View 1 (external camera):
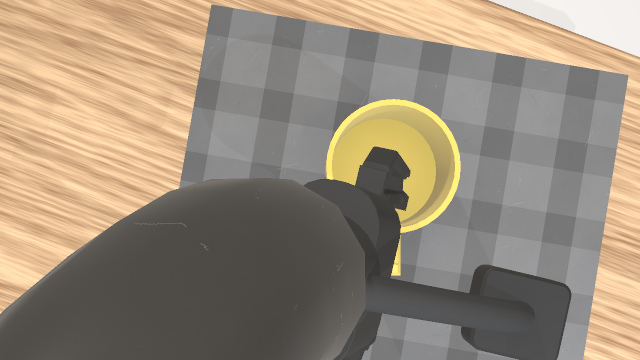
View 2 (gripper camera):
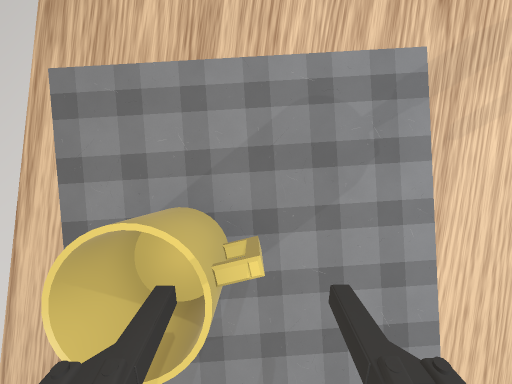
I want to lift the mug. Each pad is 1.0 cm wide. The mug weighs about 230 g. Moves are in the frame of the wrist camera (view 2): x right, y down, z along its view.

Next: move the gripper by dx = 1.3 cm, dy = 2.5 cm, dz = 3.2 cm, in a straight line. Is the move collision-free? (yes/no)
no

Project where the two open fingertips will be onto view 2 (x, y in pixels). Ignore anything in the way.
(214, 310) and (332, 310)
